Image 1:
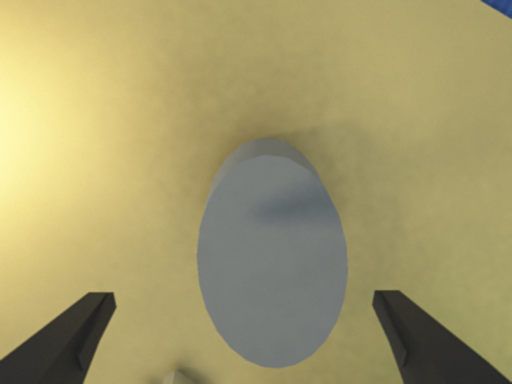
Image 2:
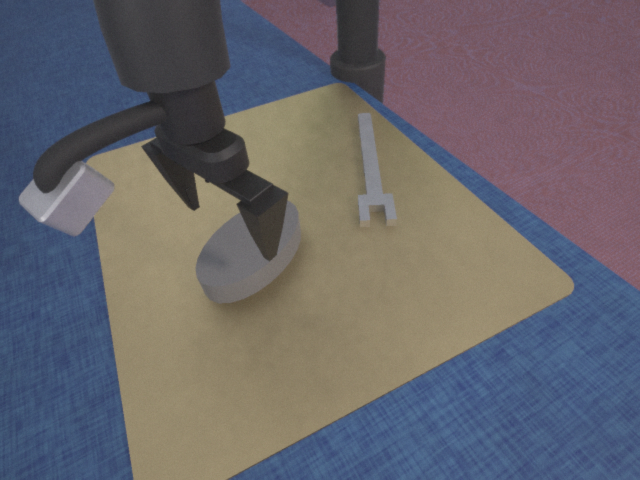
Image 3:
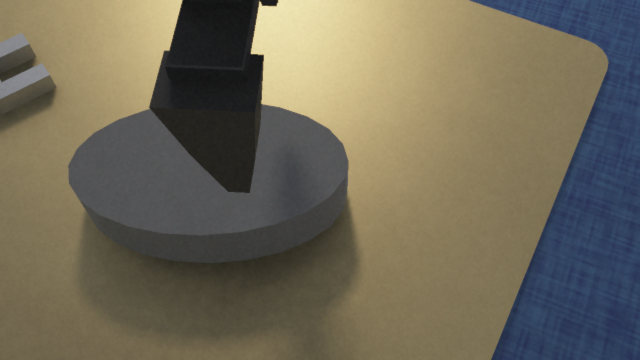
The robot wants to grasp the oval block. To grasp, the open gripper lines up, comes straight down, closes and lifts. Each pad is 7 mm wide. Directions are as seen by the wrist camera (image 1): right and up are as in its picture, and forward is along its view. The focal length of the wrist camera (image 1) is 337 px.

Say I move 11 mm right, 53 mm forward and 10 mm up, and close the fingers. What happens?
It's held firmly, and lifts cleanly.

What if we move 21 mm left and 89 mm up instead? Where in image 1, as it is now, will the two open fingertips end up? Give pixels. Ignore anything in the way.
(52, 34) and (310, 35)
